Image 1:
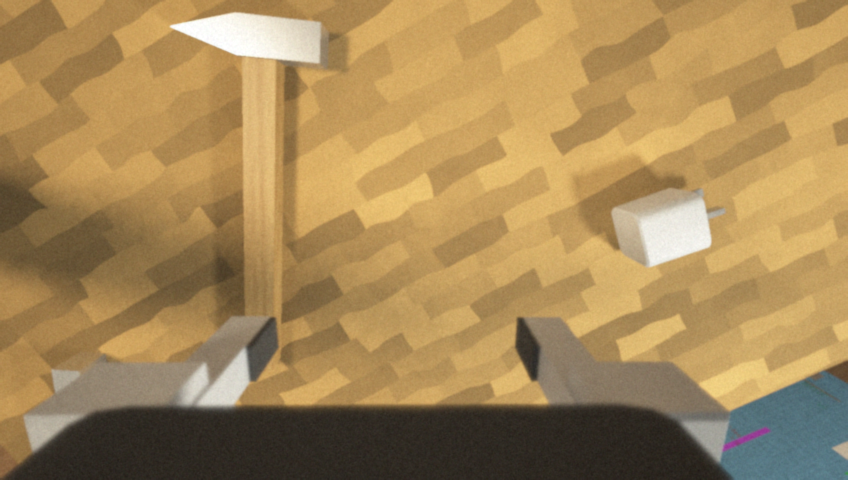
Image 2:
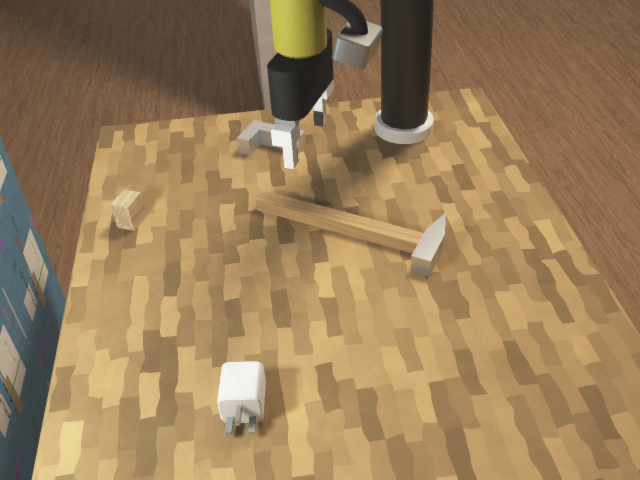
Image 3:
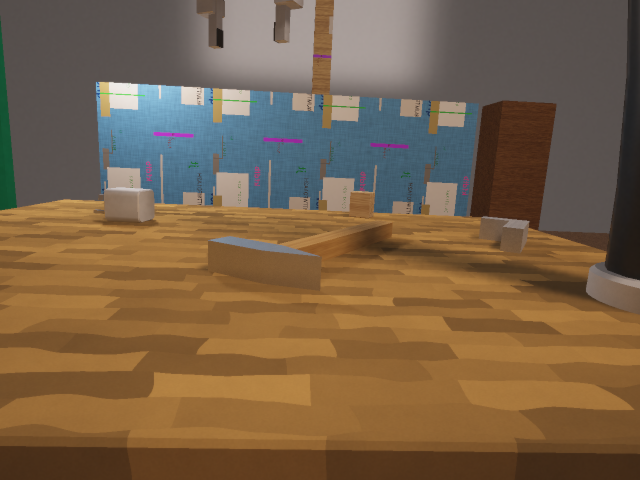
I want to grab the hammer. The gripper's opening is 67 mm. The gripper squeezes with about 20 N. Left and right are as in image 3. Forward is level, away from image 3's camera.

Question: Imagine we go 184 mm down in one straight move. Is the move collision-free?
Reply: Yes.
